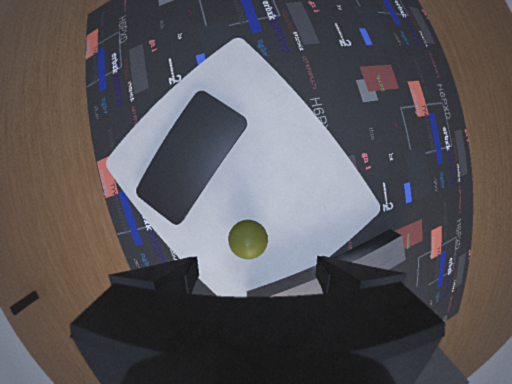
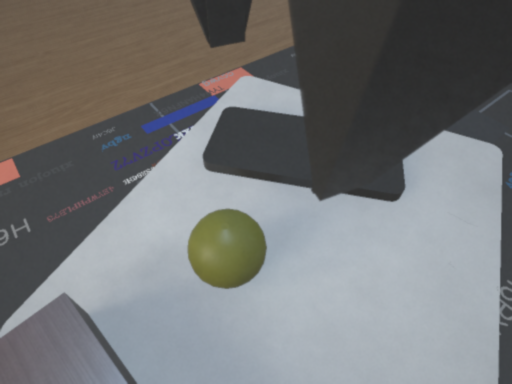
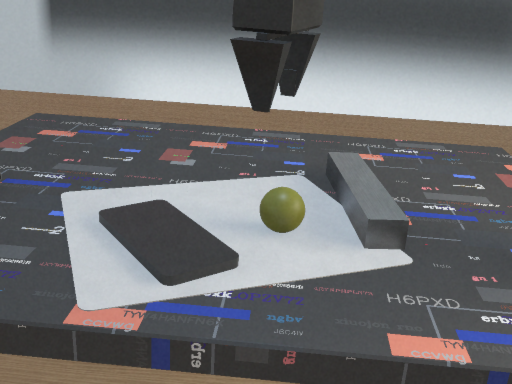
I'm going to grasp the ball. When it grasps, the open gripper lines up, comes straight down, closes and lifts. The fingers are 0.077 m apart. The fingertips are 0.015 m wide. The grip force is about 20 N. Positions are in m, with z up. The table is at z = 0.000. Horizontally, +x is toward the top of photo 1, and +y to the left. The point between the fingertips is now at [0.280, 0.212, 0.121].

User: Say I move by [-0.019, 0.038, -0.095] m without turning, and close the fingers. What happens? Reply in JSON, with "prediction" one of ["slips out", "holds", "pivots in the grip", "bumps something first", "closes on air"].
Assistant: {"prediction": "bumps something first"}

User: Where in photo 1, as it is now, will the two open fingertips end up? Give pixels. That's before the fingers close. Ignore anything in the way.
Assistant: [188, 241] and [257, 242]

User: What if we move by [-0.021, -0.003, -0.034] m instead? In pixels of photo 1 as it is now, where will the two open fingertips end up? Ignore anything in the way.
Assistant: [214, 269] and [306, 268]

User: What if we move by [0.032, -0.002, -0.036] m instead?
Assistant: [209, 207] and [309, 206]

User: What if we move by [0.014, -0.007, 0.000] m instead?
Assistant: [206, 247] and [327, 245]

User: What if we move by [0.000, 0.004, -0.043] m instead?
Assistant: [206, 243] and [298, 242]

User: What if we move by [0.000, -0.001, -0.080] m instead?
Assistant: [219, 229] and [296, 229]

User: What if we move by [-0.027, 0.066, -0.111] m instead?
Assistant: [171, 241] and [233, 243]

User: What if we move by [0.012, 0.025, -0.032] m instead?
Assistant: [177, 232] and [275, 233]

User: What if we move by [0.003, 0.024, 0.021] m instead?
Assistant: [151, 272] and [283, 278]
